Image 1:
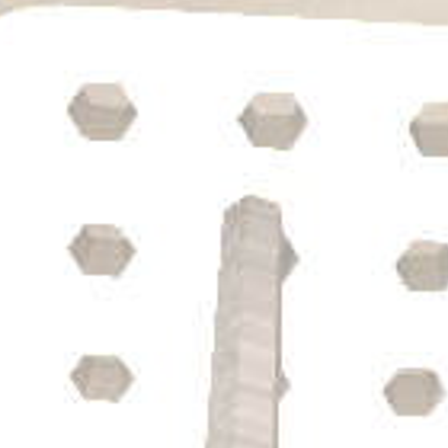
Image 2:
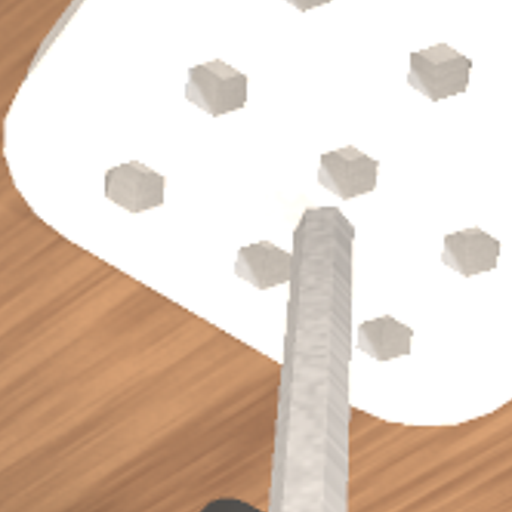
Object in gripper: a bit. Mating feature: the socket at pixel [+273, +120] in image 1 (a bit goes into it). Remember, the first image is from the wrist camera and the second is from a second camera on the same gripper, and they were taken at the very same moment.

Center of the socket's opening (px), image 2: [263, 265]
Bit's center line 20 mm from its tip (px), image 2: [316, 366]
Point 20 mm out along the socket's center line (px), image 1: [268, 249]
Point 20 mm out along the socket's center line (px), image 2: [234, 418]
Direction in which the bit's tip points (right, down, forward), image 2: [-0.04, -0.47, 0.88]
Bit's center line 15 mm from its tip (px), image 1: [248, 334]
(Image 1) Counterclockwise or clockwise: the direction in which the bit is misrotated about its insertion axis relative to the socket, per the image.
clockwise
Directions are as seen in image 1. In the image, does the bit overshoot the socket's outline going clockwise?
Yes.
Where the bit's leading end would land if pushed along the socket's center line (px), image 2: [325, 215]
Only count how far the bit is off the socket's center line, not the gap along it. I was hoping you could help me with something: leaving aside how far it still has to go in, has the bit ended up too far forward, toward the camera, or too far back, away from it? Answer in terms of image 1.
back
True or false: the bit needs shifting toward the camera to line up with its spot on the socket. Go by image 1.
True
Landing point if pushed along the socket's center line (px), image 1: [254, 207]
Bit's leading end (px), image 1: [253, 218]
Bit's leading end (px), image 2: [324, 227]
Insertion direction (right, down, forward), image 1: [-0.01, -0.46, 0.89]
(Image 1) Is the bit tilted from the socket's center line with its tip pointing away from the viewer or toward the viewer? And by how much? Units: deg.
5° toward
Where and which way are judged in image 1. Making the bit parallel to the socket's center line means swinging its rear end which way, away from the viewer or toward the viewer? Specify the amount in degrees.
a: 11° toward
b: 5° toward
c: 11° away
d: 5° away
b
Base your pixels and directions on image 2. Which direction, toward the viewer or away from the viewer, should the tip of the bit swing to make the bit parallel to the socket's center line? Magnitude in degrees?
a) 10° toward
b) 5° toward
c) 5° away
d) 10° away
b
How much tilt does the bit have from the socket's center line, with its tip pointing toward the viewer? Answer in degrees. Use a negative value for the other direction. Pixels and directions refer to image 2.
-5
